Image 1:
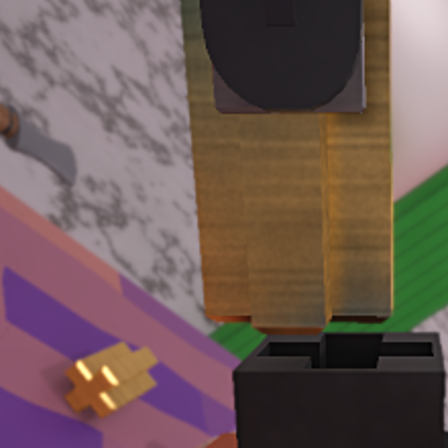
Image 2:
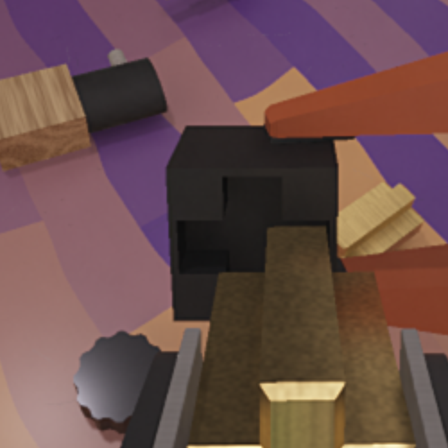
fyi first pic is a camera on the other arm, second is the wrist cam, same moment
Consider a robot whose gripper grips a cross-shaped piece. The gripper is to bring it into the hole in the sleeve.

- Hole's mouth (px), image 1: (347, 349)
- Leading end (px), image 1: (303, 318)
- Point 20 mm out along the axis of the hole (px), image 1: (344, 212)
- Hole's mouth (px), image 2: (253, 247)
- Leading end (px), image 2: (296, 294)
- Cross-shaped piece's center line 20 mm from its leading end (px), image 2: (298, 368)
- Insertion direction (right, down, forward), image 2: [0.00, -0.27, 0.96]
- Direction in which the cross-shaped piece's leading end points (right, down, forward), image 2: [-0.01, -0.26, 0.96]
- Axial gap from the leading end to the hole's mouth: 5.9 mm
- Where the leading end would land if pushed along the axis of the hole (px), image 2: (296, 276)
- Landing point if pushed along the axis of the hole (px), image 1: (305, 359)

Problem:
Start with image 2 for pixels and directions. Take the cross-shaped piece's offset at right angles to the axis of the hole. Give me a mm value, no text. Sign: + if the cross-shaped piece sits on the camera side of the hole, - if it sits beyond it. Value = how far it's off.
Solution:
-5.1

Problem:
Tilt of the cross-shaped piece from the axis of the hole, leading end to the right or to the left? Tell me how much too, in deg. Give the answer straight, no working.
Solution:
1 degree left

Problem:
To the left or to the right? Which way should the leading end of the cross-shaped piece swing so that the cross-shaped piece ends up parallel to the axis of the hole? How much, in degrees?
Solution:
1 degree right

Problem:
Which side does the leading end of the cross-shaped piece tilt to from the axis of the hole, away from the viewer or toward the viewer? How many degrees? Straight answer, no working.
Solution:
0 degrees

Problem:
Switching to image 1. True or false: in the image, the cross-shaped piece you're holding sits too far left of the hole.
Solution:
True

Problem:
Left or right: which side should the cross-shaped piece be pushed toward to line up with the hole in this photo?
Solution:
right
